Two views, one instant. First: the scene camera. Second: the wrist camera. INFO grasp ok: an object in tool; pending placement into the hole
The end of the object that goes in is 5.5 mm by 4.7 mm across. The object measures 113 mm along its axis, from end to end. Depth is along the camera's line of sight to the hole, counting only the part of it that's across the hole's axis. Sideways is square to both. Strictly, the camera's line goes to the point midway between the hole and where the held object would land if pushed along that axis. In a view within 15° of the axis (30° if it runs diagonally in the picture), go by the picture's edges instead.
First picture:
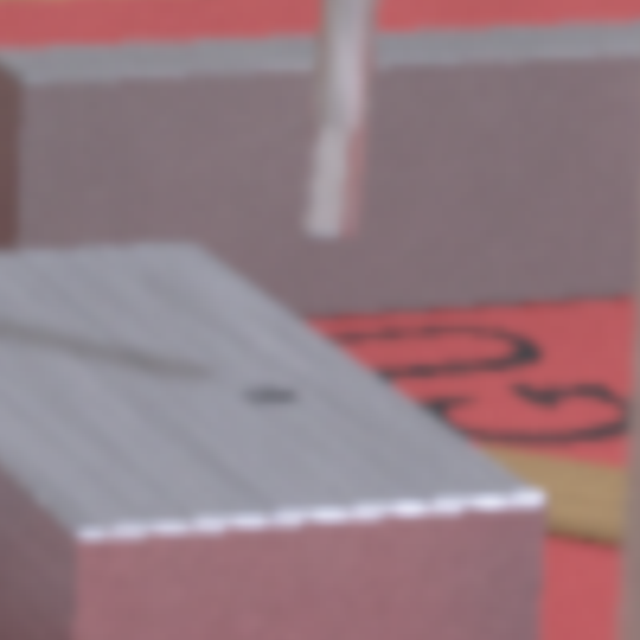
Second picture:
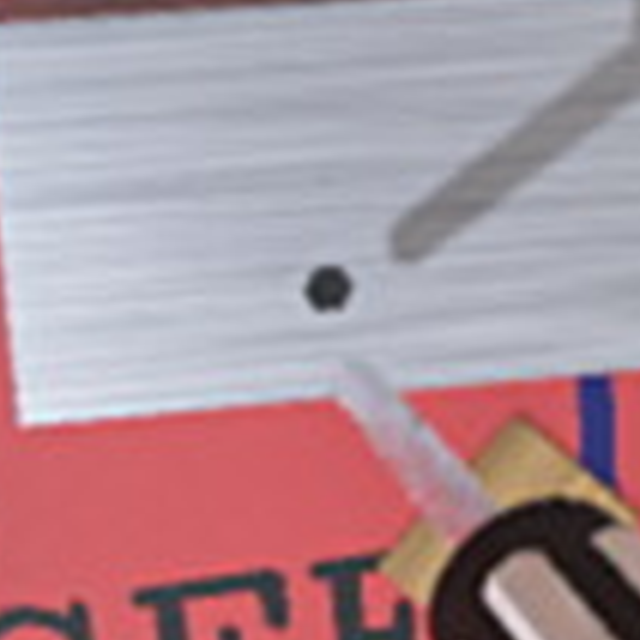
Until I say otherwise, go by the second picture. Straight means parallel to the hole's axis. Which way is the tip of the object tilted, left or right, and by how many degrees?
Left, 6 degrees
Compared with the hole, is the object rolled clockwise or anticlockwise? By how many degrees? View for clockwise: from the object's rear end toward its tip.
Can't tell exactly from this view: probably between 8° clockwise and 22° anticlockwise. A closer look or another angle would help.
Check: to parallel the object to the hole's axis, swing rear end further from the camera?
No
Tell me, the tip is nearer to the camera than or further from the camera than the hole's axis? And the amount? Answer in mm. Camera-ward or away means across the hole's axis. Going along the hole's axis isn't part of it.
4.7 mm further
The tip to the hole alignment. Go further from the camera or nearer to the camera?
Nearer
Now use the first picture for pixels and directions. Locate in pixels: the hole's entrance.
(270, 395)
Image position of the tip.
(328, 234)
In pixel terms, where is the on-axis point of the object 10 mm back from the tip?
(338, 129)
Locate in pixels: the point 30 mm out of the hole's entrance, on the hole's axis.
(283, 87)
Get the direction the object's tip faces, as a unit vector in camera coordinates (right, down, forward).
[-0.09, 0.99, 0.05]
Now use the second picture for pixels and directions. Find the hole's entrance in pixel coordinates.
(328, 289)
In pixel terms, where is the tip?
(352, 378)
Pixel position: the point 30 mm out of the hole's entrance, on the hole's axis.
(376, 375)
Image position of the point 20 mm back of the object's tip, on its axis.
(423, 464)
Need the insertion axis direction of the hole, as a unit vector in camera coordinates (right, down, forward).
[-0.14, -0.36, 0.92]
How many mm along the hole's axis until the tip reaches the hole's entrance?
15.5 mm
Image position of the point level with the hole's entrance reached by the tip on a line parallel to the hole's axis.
(330, 334)
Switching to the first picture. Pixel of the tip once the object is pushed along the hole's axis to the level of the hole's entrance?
(321, 392)
